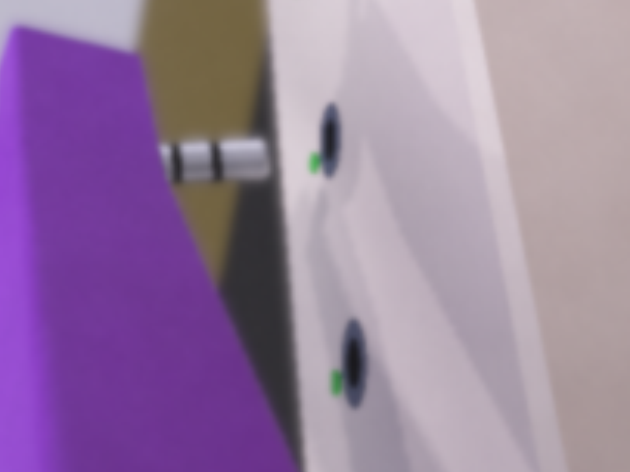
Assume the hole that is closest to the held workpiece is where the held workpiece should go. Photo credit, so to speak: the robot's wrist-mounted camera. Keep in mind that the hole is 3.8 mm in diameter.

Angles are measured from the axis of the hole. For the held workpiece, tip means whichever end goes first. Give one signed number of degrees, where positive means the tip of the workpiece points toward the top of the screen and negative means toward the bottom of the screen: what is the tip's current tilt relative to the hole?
9
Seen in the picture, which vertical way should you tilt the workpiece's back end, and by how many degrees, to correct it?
Up, 9°
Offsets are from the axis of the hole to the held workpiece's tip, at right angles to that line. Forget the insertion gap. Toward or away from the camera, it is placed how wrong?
Too much toward the camera
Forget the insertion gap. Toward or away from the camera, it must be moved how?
Away from the camera
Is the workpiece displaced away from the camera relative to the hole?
No
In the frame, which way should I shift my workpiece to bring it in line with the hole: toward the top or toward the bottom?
top
